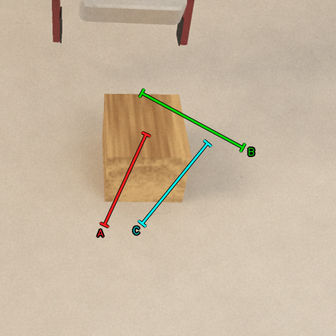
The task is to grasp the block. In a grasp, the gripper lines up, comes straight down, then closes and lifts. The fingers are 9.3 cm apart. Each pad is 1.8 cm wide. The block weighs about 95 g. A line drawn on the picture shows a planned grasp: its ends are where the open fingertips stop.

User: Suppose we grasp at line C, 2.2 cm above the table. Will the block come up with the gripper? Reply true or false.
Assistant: false
